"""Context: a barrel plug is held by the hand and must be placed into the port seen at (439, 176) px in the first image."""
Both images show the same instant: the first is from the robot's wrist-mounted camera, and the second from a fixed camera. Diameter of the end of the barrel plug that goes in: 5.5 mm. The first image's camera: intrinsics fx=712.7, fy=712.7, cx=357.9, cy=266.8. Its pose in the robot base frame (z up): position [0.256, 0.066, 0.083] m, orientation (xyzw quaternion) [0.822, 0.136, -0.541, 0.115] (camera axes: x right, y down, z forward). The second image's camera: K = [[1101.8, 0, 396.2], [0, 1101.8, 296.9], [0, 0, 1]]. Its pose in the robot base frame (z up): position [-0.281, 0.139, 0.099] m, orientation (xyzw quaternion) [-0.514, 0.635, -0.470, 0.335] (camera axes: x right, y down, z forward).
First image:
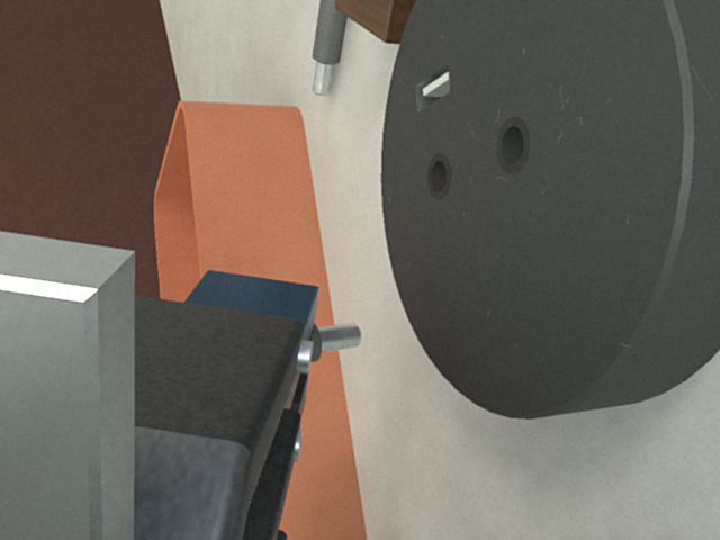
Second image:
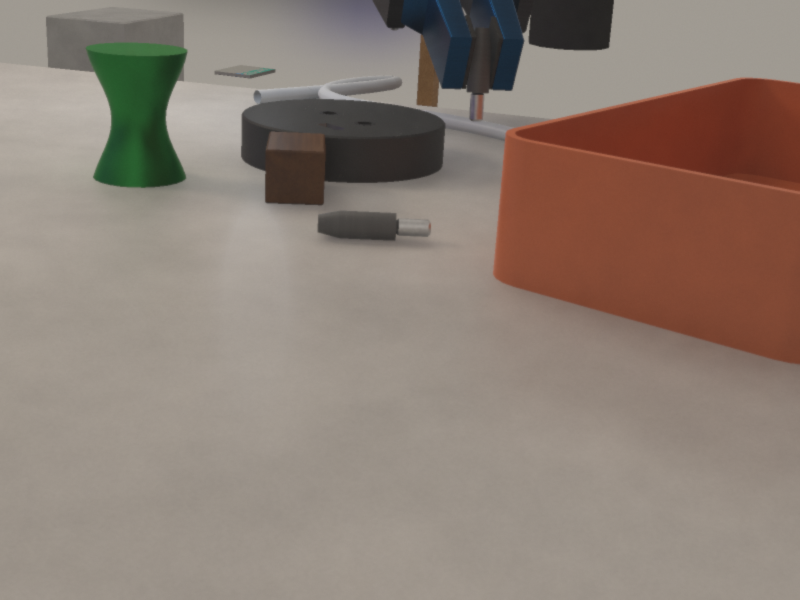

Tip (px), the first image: (357, 334)
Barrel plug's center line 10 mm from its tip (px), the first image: (317, 340)
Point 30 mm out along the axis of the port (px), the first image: (282, 175)
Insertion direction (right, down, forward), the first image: [0.92, -0.04, 0.39]
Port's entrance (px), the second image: (364, 123)
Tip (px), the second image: (475, 121)
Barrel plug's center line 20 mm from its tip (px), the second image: (479, 68)
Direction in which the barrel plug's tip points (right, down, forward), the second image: [-0.04, 0.97, 0.23]
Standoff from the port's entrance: 4.7 mm
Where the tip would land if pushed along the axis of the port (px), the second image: (474, 133)
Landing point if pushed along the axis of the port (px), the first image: (376, 332)
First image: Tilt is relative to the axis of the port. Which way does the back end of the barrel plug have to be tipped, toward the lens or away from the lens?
Away from the lens
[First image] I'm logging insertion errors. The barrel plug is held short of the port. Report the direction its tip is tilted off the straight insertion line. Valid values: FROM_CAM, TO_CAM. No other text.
FROM_CAM
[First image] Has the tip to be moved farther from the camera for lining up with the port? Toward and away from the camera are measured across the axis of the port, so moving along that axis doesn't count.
No
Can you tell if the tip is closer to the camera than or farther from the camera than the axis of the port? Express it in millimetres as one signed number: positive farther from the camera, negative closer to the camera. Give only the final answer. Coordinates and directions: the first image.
31.2
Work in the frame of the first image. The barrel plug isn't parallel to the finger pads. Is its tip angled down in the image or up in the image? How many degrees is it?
0 degrees
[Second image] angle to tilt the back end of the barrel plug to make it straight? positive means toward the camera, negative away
+6°
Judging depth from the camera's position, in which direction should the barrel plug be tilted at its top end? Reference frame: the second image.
Toward the camera's position
